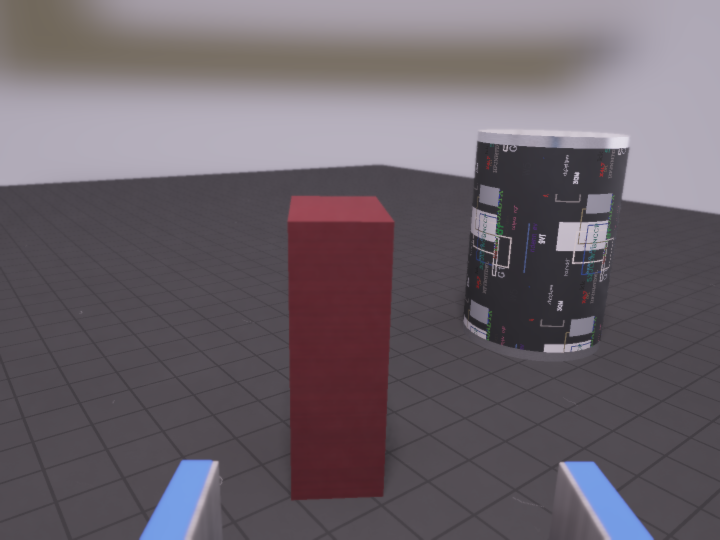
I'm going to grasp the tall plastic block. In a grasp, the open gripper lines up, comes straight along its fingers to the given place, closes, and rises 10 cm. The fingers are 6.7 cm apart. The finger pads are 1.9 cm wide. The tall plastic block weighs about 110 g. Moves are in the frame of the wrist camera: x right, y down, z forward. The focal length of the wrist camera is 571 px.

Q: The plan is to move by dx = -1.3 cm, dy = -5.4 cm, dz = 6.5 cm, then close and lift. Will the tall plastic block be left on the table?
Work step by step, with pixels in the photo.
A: Open fingertips: [230, 246] and [443, 249]
Their height above the table: 7.8 cm
Way in: clear.
The fingers overlap it by 2.0 cm from their tips.
Width at the pads: 3.0 cm
Once gripped, the pads press on it head-on.
Weight: about 110 g
Center of mass: [335, 340]
The pads can hold that.
Answer: No
